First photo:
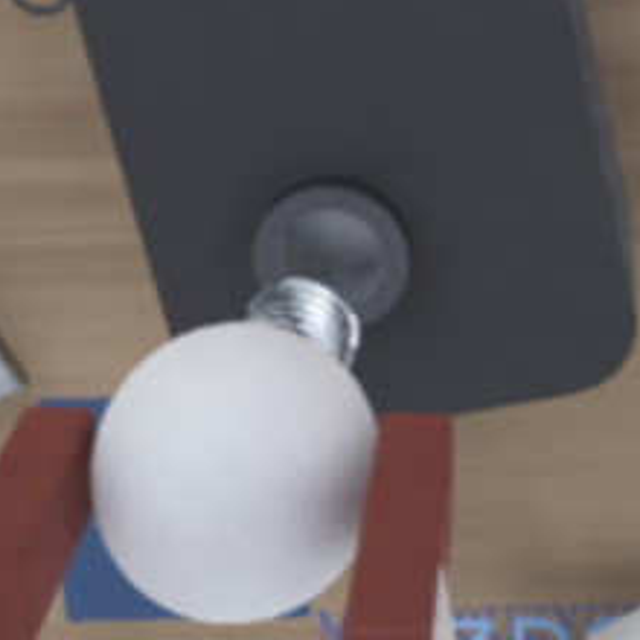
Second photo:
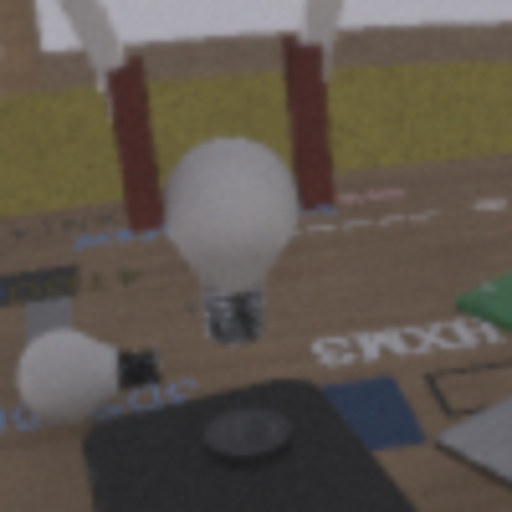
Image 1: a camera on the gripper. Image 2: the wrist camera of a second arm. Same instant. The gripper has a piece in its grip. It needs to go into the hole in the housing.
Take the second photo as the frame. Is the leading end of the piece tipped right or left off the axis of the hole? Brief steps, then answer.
Leading end at (234, 333)
30 mm back along its center line: (230, 190)
If it were straight, that would be at (221, 191)
The difference has a component of 9.0 px right
At about 5.4 px/mm, that's 9.0 / 5.4 = 1.7 mm
Its tail end leans asin(1.7 / 30) = 3° that way, so its leading end points left
Answer: left

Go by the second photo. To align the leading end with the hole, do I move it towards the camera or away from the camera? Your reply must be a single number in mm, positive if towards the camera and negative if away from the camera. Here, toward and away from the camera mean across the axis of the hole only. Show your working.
The second photo: leading end at (234, 333), hole at (247, 430)
The first photo: leading end at (302, 329), hole at (330, 260)
Let g be the gap along the axis, d the offset away from the second photo's camera, and s the offset to the right in the second photo
s ≈ -0.6 mm
In the second photo it looks 19.2 mm out along the axis: 0.85 g + 0.53 d = 19.2
In the first photo it looks 7.5 mm out along the axis: 0.44 g + 0.86 d + 0.25 s = 7.5
Solving: g = 25.0 mm, d = -3.9 mm
Answer: -3.9
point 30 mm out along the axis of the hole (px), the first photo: (288, 385)
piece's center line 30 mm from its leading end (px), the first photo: (229, 488)
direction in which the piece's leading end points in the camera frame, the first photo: [0.10, -0.25, 0.96]
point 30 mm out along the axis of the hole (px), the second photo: (234, 302)
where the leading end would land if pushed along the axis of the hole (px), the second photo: (245, 441)
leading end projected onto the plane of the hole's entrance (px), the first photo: (336, 229)
